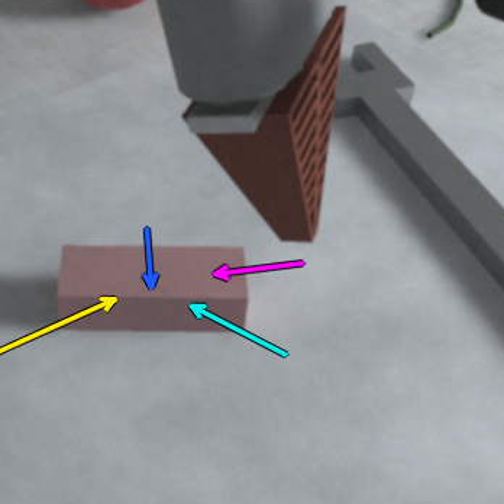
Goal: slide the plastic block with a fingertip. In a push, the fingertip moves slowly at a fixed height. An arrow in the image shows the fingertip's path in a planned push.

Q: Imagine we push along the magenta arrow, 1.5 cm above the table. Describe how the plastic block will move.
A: It slides along with almost no turn.
